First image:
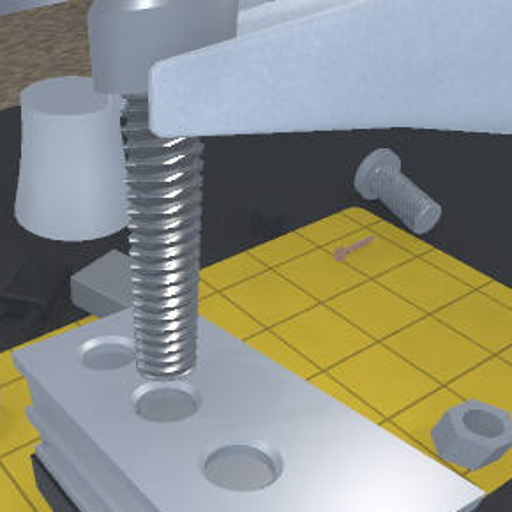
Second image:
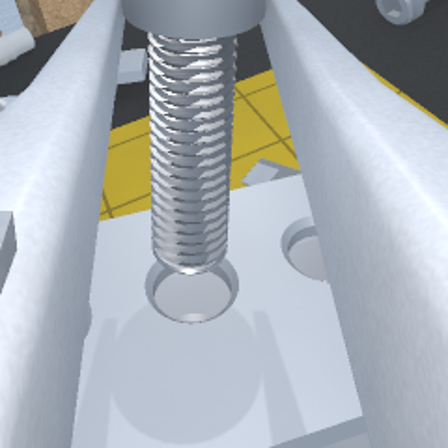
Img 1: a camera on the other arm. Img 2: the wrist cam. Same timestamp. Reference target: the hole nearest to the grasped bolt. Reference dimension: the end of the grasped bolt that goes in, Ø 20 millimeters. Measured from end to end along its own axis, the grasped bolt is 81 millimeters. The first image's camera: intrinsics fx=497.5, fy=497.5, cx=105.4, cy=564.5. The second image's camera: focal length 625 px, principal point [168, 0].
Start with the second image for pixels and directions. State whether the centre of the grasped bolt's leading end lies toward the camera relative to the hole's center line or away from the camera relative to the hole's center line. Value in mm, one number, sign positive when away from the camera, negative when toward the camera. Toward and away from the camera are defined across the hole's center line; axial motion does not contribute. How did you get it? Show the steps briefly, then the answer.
The second image: leading end at [189, 247], hole at [191, 282]
The first image: leading end at [166, 367], hole at [165, 400]
Let g be the gap along the axis, d the offset away from the second image's camera, and s the offset to the right in the second image
s ≈ -0.1 mm
In the second image it looks 8.4 mm out along the axis: 0.68 g + 0.73 d = 8.4
In the first image it looks 10.2 mm out along the axis: 0.83 g - 0.19 d + 0.53 s = 10.2
Solving: g = 12.4 mm, d = 0.0 mm
=> 0.0

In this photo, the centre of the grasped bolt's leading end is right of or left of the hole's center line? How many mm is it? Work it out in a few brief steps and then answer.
Leading end at [189, 247], hole at [191, 282]
Gap along the axis ≈ 12.4 mm
Pushed straight in, it lands at [191, 282]
Its miss has a component of 0.4 px left
Scale that way ≈ 3.76 px/mm
Offset = 0.4 / 3.76 = 0.1 mm
=> Left, 0.1 mm

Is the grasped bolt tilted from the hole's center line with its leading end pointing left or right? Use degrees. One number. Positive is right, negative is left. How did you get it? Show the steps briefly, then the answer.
Leading end at [189, 247]
50 mm back along its center line: [192, 77]
If it were straight, that would be at [180, 78]
The difference has a component of 12.3 px right
At about 4.4 px/mm, that's 12.3 / 4.4 = 2.8 mm
Its back end leans asin(2.8 / 50) = 3° that way, so its leading end points left
=> -3
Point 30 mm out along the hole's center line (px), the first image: [166, 312]
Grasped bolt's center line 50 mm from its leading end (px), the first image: [163, 176]
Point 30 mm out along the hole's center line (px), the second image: [186, 192]
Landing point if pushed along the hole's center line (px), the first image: [165, 400]
